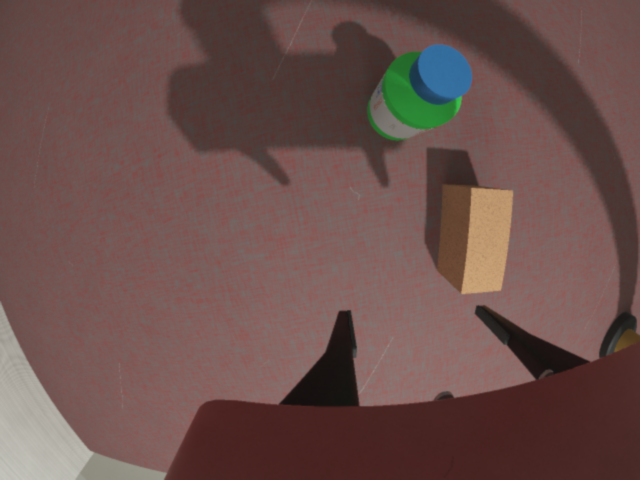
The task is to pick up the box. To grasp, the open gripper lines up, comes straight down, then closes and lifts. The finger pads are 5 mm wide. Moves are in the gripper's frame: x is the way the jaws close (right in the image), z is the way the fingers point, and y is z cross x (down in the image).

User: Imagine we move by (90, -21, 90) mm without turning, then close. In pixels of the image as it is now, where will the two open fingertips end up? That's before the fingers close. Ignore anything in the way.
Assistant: (451, 234) and (515, 236)

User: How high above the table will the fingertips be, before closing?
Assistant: 16 mm

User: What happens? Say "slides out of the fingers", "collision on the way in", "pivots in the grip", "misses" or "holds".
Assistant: collision on the way in
